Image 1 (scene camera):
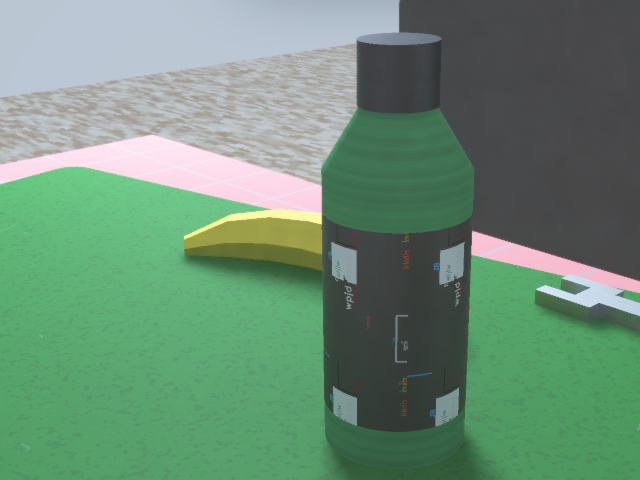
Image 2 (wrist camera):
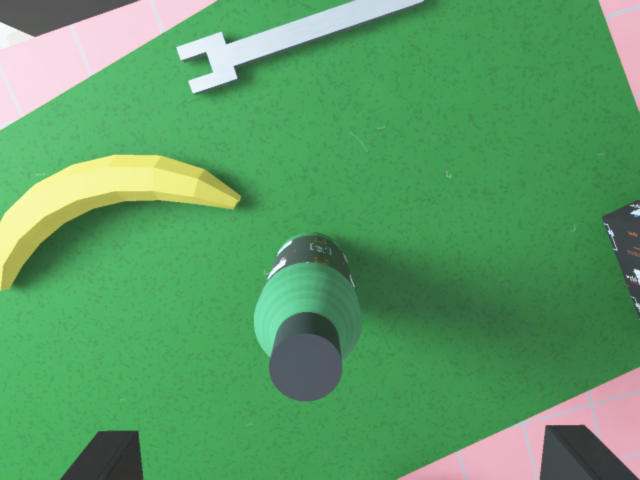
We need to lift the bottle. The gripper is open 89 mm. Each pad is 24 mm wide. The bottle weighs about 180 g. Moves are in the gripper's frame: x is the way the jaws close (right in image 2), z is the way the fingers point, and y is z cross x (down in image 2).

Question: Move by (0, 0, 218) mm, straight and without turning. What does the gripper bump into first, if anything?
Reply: The bottle
